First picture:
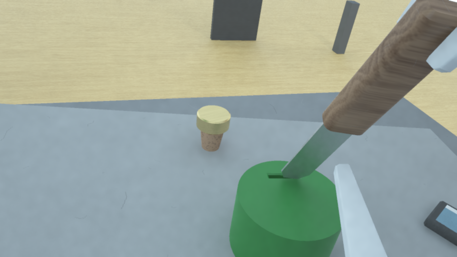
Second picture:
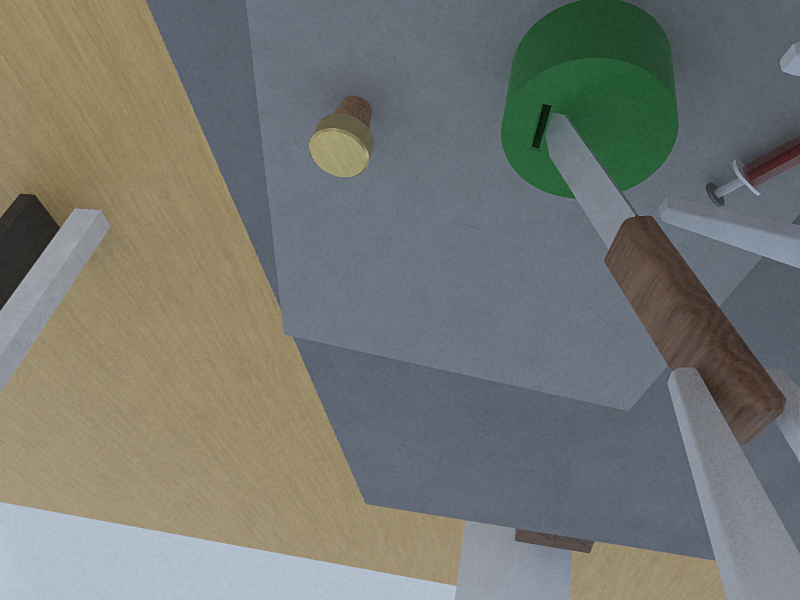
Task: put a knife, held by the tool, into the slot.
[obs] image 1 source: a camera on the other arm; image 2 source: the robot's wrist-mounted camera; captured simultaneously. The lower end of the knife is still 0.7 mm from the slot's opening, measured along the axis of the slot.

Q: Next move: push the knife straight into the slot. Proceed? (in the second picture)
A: Not yet. Tilt the knife's back end 25° left, pivoting on its tip. Roll it 4° counterclockwise, as seen from its back end. Shift the knife 3 mm left and 3 mm away from the camera. Then push it straight in.
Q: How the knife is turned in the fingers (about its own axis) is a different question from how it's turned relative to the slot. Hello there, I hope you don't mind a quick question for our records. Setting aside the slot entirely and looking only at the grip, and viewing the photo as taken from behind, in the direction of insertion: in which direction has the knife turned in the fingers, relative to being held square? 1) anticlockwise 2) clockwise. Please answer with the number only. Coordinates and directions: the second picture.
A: 2
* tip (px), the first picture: (290, 177)
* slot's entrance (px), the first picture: (284, 175)
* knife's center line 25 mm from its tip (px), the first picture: (307, 159)
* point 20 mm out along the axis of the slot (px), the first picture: (291, 150)
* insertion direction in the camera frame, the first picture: [-0.12, 0.82, 0.55]
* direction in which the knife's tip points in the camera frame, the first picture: [-0.23, 0.51, 0.83]
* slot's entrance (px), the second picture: (541, 128)
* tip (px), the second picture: (549, 123)
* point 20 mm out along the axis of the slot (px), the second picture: (537, 163)
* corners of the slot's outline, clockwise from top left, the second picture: (543, 105), (551, 107), (539, 149), (531, 148)
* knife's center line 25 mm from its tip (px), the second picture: (577, 164)
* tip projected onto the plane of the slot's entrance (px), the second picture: (549, 122)
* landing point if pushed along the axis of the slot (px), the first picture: (290, 178)
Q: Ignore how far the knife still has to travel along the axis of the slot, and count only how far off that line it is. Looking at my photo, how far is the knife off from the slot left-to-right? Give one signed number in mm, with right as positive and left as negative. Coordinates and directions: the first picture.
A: +4 mm
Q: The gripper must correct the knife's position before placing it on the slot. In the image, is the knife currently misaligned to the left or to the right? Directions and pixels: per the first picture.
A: To the right
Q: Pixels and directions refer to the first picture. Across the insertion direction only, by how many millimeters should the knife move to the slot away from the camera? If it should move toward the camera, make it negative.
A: +1 mm
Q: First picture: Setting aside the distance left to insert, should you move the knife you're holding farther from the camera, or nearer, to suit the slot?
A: Farther
